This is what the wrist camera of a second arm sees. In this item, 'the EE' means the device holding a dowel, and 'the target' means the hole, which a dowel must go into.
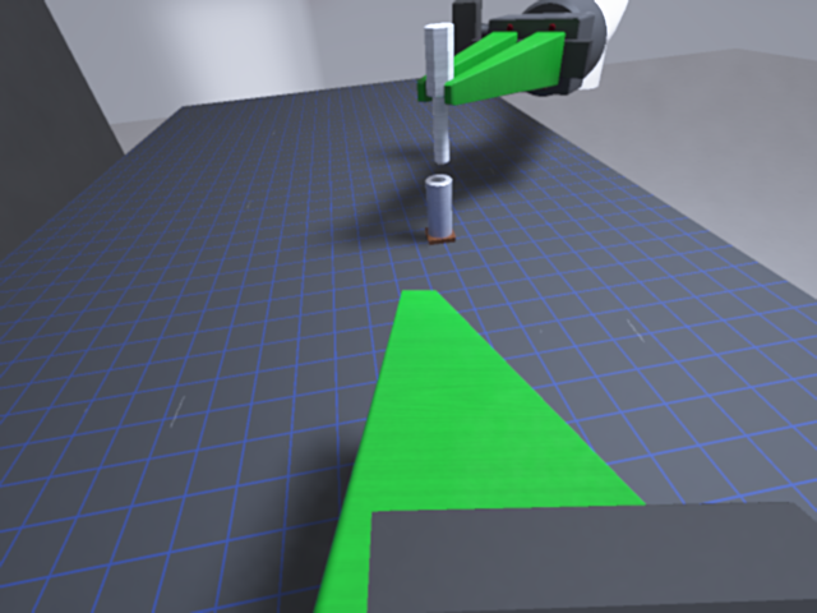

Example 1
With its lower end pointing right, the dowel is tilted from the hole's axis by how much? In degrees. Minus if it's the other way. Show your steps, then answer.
Lower end at (441, 162)
50 mm back along its center line: (439, 80)
If it were straight, that would be at (439, 80)
The difference has a component of 0.0 px right
At about 1.65 px/mm, that's 0.0 / 1.65 = 0.0 mm
Its top leans asin(0.0 / 50) = 0° that way
So: 0

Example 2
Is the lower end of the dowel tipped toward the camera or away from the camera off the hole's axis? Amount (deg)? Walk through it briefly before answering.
If it were straight, the dowel would be seen about 70° from end-on
It's seen about 70° from end-on
Its top leans 70 - 70 = 0°
So: 0°

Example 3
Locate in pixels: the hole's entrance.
(438, 179)

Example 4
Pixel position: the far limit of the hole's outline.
(438, 176)

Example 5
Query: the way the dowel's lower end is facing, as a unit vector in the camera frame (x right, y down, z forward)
[0.08, 0.77, 0.64]

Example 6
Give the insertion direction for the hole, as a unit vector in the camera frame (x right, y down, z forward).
[0.08, 0.77, 0.64]

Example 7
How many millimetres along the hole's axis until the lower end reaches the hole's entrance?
11.0 mm

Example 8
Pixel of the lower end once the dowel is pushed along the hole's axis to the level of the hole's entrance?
(442, 178)
